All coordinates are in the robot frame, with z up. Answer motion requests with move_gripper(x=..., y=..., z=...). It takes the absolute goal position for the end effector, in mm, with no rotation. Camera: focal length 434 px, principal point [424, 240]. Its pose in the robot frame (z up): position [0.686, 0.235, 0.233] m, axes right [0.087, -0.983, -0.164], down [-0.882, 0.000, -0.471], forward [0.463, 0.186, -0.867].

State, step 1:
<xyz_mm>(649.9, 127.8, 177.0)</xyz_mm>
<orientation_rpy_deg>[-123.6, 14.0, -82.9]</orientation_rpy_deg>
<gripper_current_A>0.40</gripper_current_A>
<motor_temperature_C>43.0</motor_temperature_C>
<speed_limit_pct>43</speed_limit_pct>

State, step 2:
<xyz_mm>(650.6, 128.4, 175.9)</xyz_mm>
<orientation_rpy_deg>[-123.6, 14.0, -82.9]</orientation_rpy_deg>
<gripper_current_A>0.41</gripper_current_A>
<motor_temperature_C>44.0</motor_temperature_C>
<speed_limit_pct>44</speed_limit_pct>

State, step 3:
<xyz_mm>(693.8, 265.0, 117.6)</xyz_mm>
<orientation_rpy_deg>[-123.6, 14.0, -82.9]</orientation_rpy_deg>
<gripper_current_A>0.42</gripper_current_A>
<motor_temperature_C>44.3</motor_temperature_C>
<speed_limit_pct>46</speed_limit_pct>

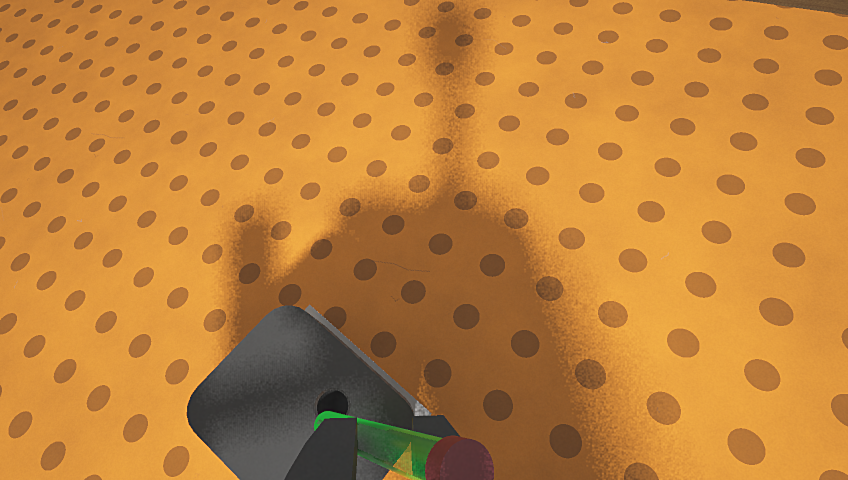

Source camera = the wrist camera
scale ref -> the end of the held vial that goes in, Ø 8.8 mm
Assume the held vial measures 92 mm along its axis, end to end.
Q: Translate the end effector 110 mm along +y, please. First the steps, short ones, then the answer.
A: Now at (693.8, 265.0, 117.6)
Move by (0.0, 110.0, 0.0)
x: 693.8 + 0.0 = 693.8
y: 265.0 + 110.0 = 375.0
z: 117.6 + 0.0 = 117.6
Answer: move_gripper(x=693.8, y=375.0, z=117.6)

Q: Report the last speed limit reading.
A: 46%

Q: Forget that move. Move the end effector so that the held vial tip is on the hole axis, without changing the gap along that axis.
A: move_gripper(x=698.4, y=267.6, z=118.9)
